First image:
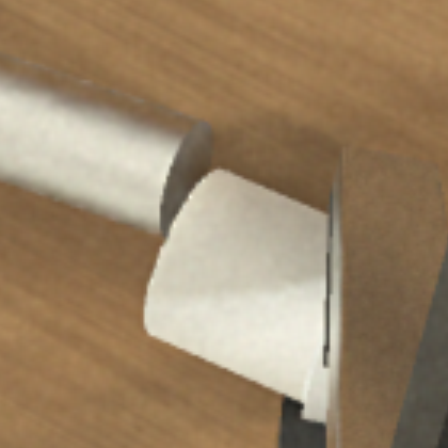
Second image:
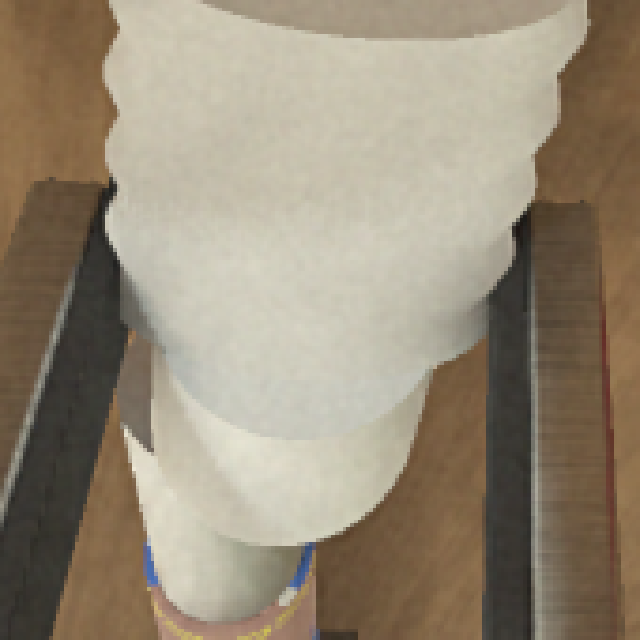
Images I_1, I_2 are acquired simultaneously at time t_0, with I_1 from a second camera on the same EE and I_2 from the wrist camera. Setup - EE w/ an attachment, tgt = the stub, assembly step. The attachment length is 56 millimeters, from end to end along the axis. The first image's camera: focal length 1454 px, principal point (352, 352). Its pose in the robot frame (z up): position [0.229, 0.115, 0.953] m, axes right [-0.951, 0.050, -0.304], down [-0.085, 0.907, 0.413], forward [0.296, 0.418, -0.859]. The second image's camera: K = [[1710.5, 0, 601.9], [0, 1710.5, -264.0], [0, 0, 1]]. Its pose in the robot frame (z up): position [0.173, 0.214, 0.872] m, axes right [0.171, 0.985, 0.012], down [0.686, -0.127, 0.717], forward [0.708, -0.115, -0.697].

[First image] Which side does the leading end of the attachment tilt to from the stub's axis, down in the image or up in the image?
up
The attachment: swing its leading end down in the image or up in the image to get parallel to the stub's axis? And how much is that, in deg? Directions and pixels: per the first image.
down, 4°
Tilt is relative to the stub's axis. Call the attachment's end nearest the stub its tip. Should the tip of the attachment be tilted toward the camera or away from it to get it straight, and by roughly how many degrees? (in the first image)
Away from the camera, 3°
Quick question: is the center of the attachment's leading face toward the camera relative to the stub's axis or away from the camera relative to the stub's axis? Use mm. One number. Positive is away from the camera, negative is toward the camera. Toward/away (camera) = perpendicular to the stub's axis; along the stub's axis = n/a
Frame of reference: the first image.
-0.3
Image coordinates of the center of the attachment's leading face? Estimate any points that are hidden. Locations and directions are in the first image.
(184, 251)
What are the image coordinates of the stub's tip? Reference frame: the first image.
(187, 180)
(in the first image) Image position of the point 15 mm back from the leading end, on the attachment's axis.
(311, 306)
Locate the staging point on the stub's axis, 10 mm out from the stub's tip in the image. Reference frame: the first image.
(272, 209)
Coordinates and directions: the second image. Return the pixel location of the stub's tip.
(207, 377)
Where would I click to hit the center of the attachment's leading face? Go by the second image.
(285, 412)
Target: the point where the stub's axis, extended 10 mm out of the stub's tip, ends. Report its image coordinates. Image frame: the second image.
(199, 318)
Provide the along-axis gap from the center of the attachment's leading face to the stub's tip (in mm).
2.4 mm
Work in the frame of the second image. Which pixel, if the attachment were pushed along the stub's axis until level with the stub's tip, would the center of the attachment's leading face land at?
(286, 425)
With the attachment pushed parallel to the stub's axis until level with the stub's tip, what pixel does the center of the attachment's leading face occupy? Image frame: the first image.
(164, 244)
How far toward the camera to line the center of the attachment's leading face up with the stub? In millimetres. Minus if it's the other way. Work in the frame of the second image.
-4.9
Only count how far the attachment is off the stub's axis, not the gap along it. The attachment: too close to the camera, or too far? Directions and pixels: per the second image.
Too close
